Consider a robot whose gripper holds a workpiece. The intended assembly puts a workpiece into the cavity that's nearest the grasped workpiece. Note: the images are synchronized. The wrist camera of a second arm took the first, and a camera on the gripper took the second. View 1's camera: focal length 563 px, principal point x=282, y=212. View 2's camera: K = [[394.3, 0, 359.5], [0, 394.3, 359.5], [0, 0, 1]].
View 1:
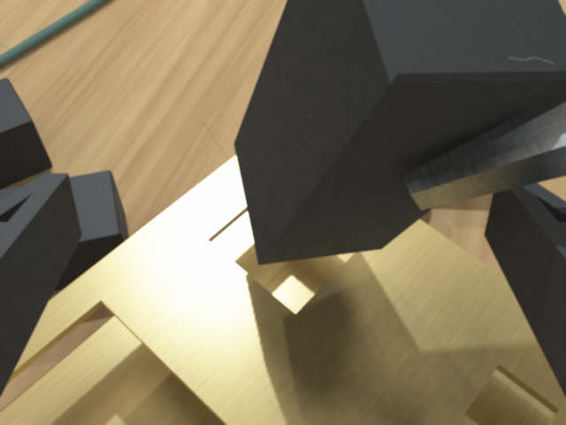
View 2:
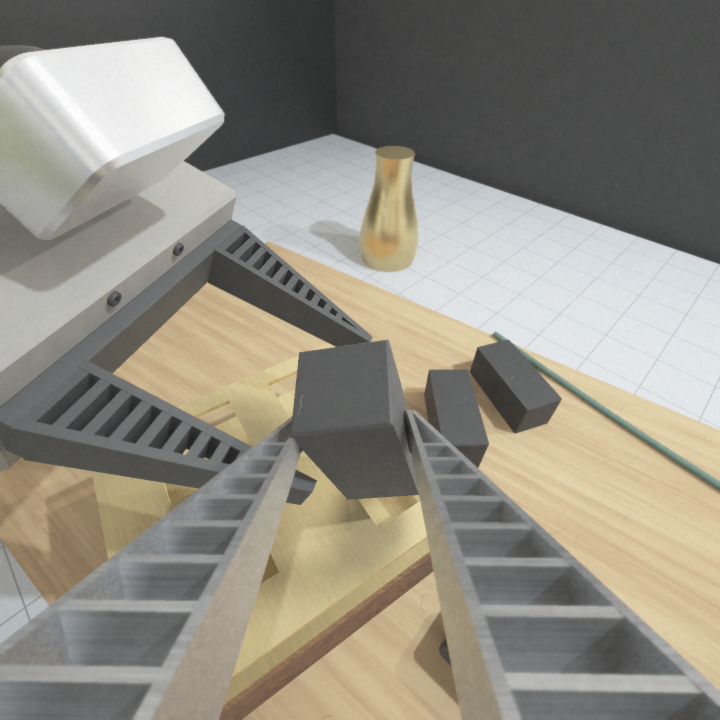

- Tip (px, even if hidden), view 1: x=306, y=197
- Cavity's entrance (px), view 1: x=289, y=237
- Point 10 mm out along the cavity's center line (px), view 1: x=292, y=216
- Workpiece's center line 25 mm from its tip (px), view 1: x=346, y=142
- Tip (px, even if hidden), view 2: x=381, y=462
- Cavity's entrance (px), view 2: x=386, y=483
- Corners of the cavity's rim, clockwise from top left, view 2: x=341, y=474, x=393, y=444, x=432, y=492, x=378, y=528
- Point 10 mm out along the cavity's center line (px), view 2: x=387, y=472
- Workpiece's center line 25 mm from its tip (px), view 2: x=369, y=439
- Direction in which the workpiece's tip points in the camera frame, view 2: [0.22, 0.56, 0.80]
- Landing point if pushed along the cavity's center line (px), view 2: x=379, y=486
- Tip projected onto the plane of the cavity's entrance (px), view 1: x=299, y=246

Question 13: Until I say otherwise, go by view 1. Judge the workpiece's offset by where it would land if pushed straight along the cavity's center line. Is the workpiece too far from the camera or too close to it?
Too close to the camera, by 2.3 mm.

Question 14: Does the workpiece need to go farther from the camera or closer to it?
Farther from the camera, by 2.3 mm.

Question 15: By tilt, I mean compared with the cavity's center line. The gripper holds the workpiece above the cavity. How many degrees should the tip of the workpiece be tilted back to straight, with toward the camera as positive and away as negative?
+9°

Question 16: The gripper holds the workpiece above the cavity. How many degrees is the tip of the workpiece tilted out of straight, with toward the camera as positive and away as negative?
-9°

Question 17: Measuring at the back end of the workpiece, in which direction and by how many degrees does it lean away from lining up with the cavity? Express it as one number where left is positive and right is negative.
-14°

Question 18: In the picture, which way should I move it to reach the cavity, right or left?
left

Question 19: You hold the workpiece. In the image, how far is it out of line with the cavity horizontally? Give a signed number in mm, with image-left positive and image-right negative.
-2.7 mm

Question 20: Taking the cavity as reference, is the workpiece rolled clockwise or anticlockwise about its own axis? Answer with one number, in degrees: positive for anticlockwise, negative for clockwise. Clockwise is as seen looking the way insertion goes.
-34

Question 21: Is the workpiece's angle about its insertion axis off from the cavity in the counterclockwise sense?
No.
